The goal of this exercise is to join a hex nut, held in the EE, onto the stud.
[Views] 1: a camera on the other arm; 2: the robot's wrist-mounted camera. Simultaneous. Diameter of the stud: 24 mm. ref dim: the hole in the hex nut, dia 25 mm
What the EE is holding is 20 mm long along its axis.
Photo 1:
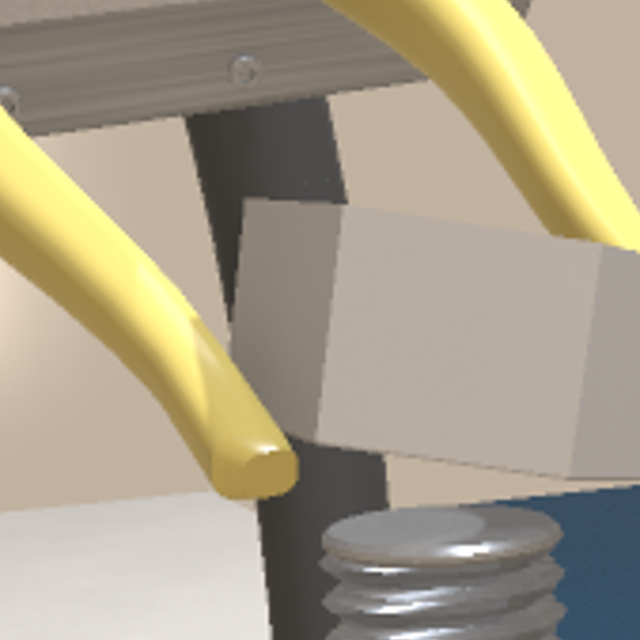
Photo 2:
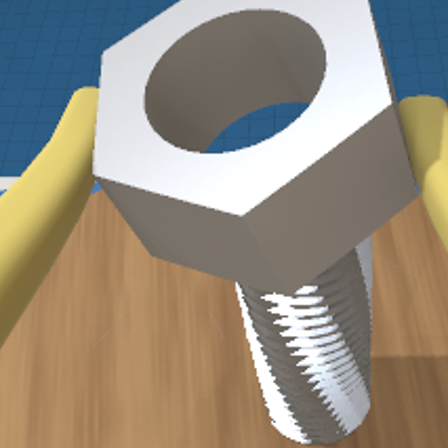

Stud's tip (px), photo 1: [441, 525]
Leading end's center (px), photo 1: [451, 448]
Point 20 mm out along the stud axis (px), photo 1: [430, 314]
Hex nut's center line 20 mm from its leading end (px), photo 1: [479, 237]
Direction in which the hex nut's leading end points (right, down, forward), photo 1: [-0.14, 0.97, 0.20]
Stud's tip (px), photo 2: [293, 189]
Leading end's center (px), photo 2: [276, 167]
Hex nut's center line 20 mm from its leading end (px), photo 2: [234, 78]
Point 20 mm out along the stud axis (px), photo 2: [283, 102]
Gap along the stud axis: 7 mm
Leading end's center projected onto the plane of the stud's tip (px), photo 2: [280, 195]
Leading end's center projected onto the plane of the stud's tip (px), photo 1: [455, 520]
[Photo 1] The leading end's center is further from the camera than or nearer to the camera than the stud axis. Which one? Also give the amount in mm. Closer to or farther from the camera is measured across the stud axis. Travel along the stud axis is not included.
Further, 2 mm
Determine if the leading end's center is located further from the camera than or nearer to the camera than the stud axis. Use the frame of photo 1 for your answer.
Further
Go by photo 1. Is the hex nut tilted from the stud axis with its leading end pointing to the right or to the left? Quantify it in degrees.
Left, 10°
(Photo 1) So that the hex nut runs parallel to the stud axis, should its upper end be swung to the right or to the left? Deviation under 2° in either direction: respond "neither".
Left
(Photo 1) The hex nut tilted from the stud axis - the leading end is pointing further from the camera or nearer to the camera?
Nearer
